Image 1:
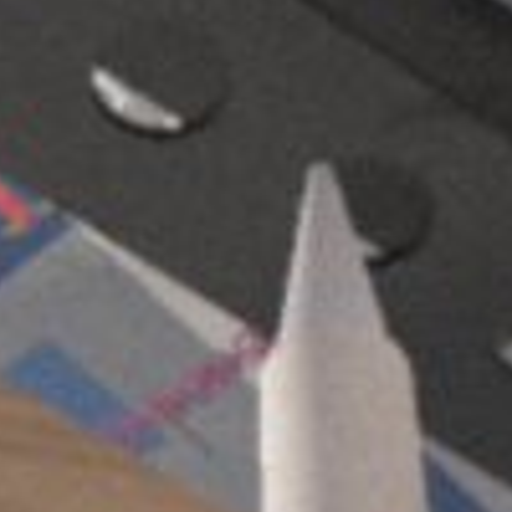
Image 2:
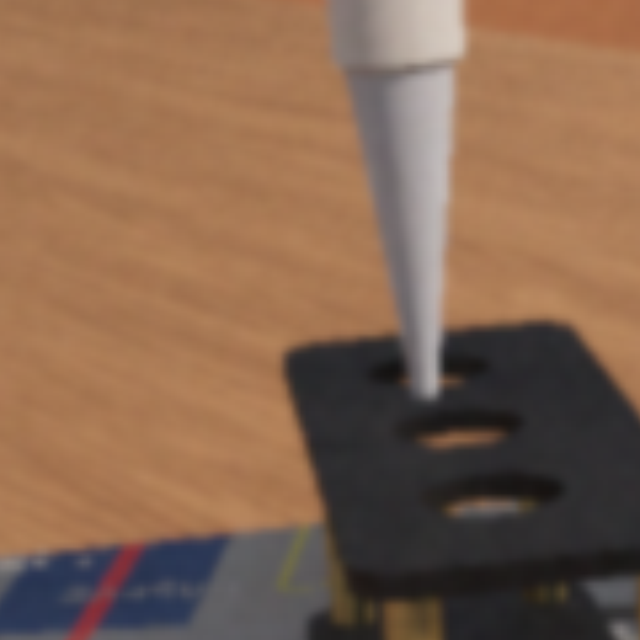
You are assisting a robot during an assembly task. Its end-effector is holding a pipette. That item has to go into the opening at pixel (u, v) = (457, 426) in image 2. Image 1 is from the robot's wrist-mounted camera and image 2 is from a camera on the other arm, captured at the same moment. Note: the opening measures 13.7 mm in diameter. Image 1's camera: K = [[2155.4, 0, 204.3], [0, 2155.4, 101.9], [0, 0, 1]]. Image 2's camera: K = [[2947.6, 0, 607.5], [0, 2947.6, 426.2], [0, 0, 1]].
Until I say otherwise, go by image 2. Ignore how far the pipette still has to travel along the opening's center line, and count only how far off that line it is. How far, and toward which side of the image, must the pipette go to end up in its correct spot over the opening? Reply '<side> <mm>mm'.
right 3mm

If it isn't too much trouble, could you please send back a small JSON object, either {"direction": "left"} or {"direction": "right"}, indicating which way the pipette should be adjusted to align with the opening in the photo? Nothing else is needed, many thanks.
{"direction": "right"}

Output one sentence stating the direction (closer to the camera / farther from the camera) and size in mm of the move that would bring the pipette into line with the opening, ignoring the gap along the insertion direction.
Move it 10 mm farther from the camera.
